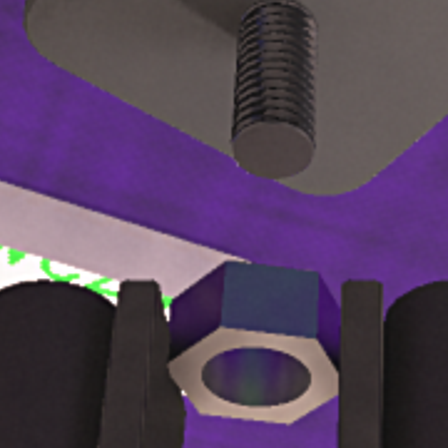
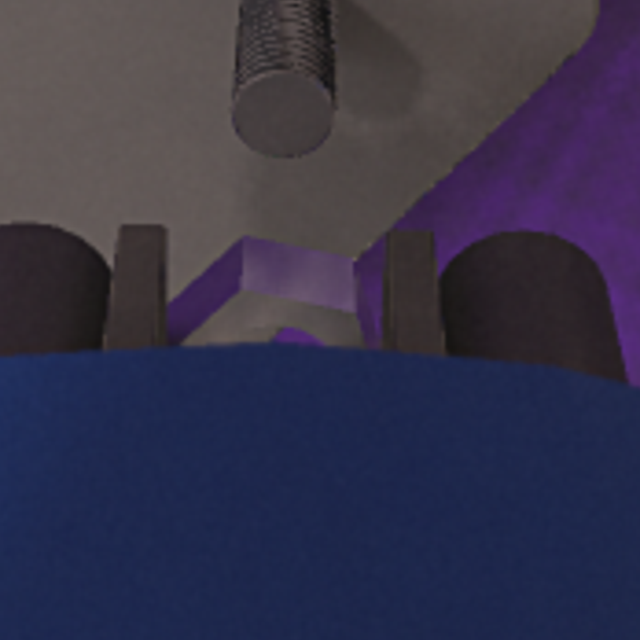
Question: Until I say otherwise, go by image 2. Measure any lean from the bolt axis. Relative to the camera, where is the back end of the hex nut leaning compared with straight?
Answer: Toward the camera

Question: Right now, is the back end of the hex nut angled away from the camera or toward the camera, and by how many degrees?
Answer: Toward the camera, 3 degrees

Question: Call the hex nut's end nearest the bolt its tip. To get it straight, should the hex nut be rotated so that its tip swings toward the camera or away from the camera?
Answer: Toward the camera

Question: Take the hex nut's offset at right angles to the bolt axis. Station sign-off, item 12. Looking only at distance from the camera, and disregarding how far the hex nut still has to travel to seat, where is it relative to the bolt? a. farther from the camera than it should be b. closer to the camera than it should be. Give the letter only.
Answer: a

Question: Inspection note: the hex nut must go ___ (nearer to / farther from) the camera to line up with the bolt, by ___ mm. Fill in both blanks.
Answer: Nearer to, 3 mm

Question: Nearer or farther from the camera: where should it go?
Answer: nearer
